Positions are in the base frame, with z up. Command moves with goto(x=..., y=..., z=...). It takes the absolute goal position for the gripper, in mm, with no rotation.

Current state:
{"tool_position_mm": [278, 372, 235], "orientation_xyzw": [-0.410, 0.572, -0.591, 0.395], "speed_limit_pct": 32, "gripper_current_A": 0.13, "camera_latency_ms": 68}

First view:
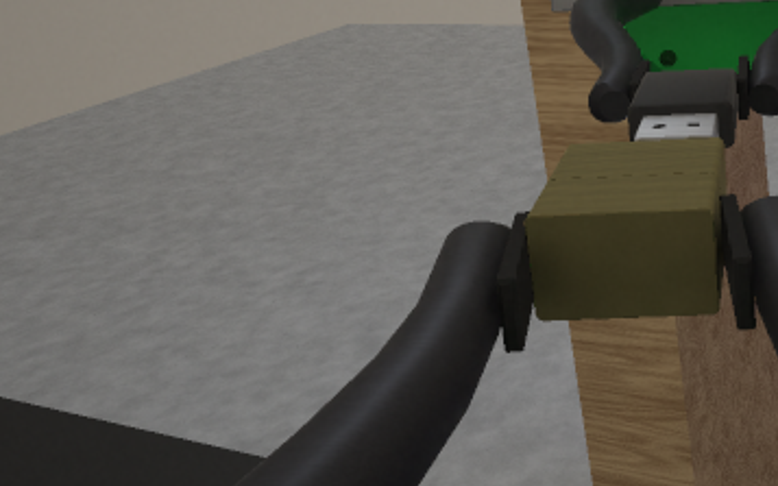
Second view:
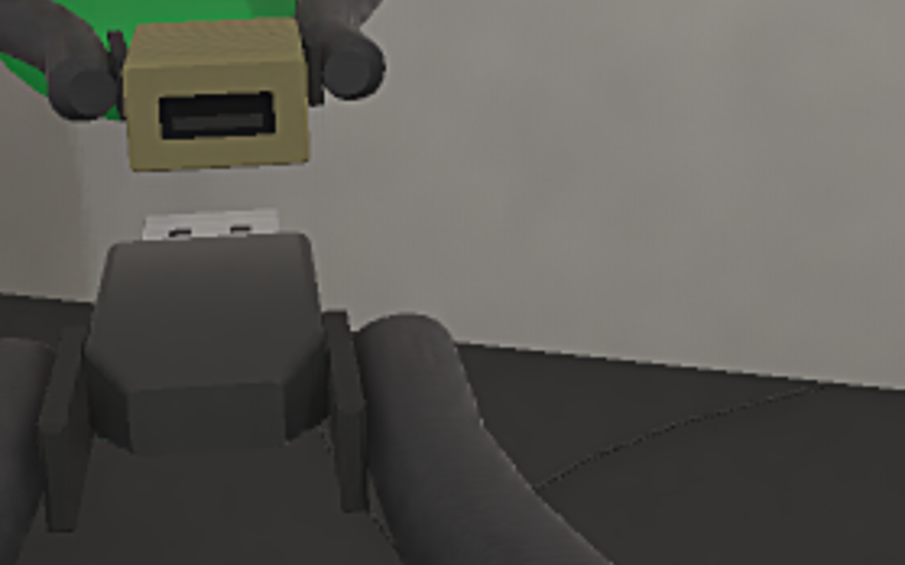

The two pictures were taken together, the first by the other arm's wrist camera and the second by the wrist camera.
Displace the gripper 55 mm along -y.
goto(x=278, y=317, z=235)
